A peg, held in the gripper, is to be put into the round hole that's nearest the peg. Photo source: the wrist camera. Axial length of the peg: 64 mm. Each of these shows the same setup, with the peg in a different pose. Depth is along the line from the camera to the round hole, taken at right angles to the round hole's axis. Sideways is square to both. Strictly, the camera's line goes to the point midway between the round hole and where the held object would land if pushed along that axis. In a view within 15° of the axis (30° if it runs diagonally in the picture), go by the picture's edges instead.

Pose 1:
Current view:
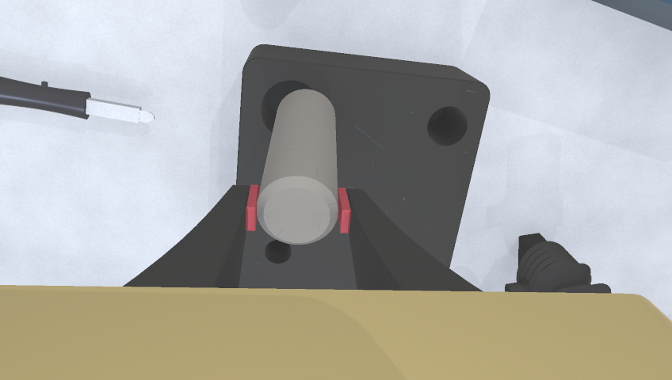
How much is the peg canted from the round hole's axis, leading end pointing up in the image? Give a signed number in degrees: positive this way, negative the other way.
8
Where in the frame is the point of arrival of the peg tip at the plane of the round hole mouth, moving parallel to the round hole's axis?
(305, 112)
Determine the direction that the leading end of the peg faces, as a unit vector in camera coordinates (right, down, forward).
[-0.01, -0.51, 0.86]

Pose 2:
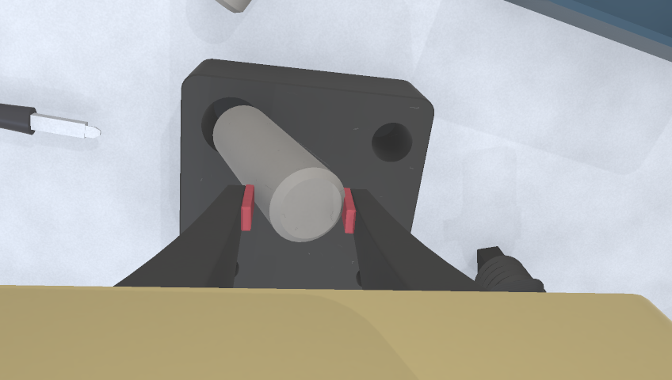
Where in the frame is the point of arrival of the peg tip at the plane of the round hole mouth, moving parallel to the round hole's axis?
(242, 129)
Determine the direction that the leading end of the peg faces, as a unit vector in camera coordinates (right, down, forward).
[-0.42, -0.38, 0.82]

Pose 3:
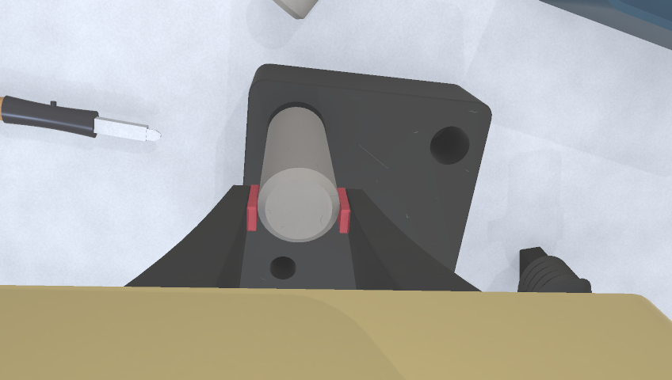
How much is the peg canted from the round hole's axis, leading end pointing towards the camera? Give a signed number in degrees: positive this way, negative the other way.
0
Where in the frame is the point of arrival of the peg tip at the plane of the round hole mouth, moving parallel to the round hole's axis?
(296, 131)
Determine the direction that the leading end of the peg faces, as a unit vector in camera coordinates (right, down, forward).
[-0.08, -0.39, 0.92]
